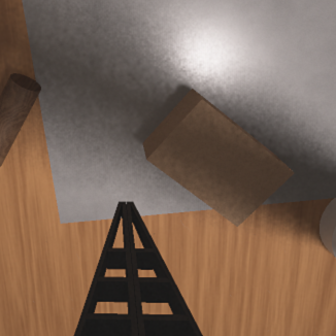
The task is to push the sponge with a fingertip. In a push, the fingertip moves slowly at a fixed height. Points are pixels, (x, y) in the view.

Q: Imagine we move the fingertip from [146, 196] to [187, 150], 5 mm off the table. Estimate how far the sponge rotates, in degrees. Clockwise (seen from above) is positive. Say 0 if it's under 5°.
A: 16
